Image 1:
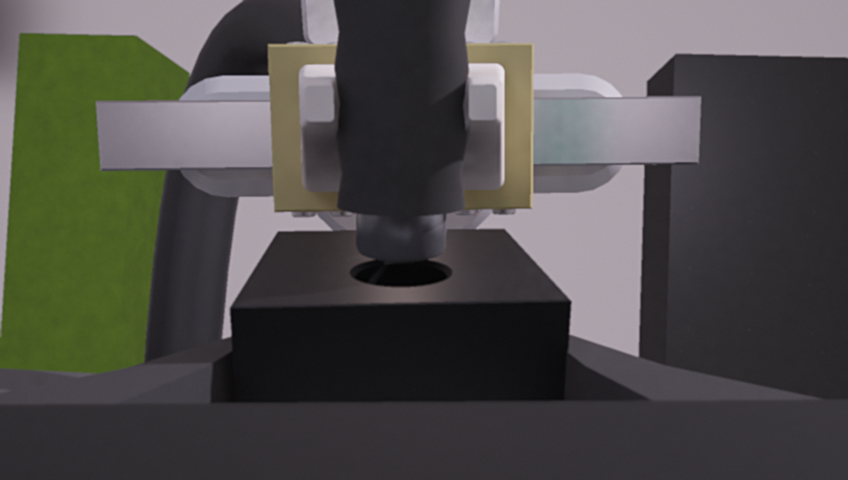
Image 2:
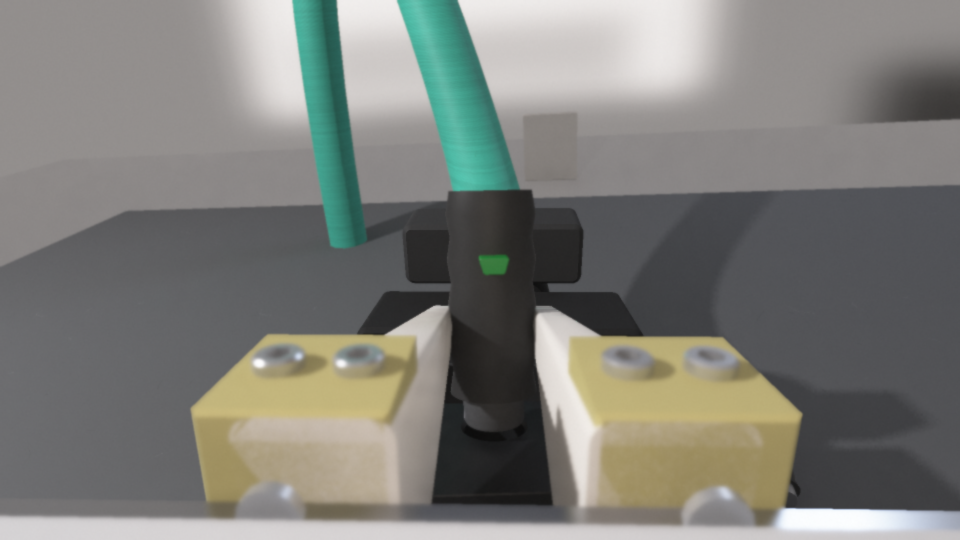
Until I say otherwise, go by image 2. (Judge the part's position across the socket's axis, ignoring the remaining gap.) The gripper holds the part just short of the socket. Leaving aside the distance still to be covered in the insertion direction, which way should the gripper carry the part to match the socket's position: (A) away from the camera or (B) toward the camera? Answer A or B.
A
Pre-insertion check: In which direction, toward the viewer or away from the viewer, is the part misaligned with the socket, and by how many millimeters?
Toward the viewer, 2.0 mm
